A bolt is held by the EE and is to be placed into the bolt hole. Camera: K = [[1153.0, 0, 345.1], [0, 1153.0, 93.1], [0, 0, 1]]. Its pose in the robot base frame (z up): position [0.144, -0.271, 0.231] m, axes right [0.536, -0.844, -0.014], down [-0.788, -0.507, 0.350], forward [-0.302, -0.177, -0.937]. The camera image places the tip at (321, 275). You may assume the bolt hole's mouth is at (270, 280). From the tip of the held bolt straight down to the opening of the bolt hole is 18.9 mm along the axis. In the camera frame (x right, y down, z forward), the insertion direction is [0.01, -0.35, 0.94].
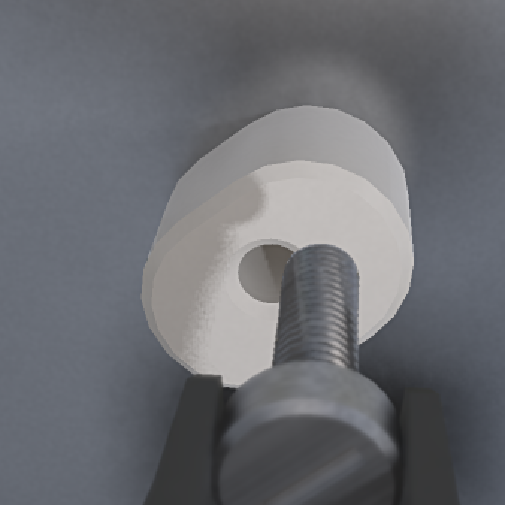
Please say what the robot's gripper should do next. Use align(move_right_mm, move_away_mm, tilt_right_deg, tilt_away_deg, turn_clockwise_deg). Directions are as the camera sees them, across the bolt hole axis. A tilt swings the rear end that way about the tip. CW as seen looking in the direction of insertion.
align(-4.3, 11.8, 0, 0, 0)

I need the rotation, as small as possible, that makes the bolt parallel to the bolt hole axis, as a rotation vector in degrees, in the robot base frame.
[0, 0, 0]

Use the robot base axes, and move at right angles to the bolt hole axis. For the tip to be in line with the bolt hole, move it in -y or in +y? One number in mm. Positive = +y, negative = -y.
-1

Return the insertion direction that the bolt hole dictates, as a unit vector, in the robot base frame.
[0.00, 0.00, -1.00]

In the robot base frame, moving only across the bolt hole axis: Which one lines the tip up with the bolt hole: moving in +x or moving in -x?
-x

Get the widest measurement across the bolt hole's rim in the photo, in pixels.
68 px

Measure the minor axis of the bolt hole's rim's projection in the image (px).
59 px

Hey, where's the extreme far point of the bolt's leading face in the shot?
(317, 307)

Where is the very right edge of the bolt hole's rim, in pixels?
(304, 283)

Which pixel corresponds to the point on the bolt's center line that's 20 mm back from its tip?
(310, 435)

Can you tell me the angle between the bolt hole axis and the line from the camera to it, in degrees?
30 deg

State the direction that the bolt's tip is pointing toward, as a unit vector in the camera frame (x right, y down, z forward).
[0.01, -0.35, 0.94]

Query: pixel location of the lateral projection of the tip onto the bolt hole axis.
(253, 396)

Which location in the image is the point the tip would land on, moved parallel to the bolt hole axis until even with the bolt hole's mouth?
(328, 174)

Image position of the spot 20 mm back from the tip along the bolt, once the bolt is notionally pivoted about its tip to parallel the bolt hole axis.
(310, 435)
